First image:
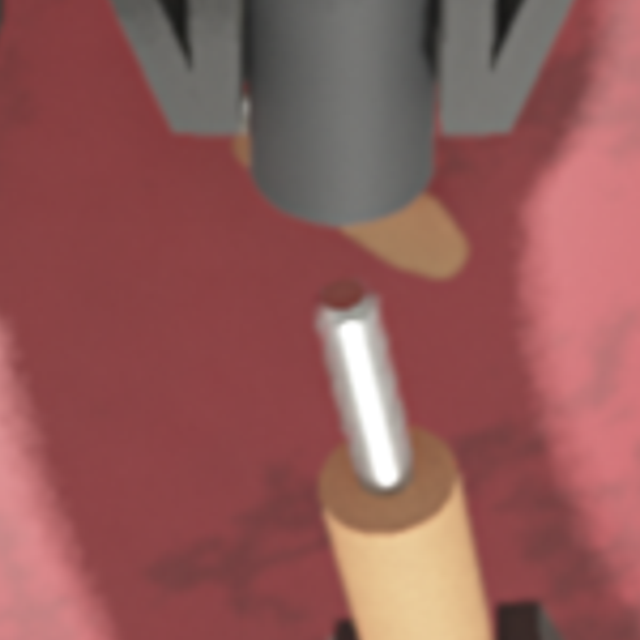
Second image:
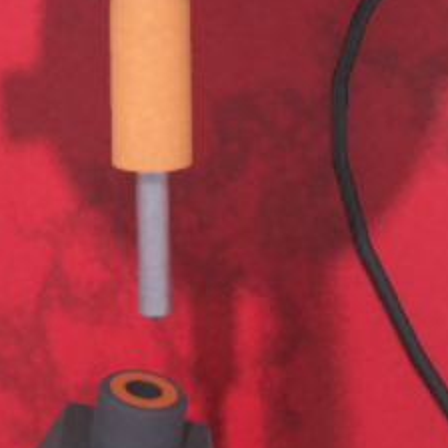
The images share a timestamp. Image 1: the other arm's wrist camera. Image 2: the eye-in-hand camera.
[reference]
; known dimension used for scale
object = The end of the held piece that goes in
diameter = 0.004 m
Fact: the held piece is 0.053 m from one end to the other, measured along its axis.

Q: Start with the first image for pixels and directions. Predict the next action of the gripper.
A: Tilt the held piece's rear end 10° to the left, pivoting on its leading end. Move the held piece 0.001 m away from the viewer. Then push it straight in.
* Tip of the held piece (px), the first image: [342, 295]
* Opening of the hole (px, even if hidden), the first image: [341, 168]
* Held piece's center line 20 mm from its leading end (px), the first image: [392, 497]
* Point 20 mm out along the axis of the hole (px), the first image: [341, 396]
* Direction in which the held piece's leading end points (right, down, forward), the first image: [-0.17, -0.75, -0.64]
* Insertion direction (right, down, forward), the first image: [0.00, -0.77, -0.64]
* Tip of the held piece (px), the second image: [155, 315]
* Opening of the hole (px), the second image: [143, 389]
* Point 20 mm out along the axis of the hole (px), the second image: [169, 224]
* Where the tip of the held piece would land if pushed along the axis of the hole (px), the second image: [142, 394]
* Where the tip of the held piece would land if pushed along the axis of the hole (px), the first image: [343, 180]
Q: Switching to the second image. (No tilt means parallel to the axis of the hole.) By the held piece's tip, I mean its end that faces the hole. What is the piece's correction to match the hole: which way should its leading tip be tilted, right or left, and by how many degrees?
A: Left, 10 degrees
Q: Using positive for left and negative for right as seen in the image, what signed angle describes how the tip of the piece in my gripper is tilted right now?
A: -10°
